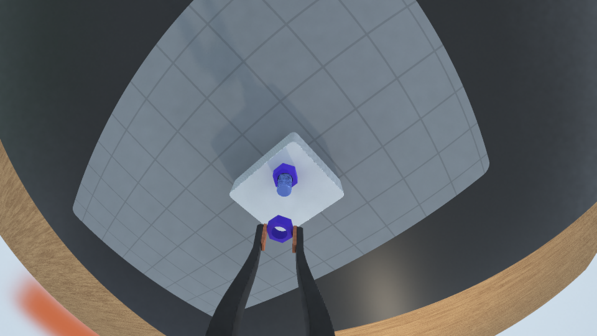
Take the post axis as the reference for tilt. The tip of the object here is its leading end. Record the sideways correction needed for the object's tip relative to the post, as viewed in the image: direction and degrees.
Left, 7°
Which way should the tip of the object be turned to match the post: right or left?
Left
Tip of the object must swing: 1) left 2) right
1
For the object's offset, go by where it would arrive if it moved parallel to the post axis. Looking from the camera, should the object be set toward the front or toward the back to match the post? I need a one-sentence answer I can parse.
It should be set toward the front.
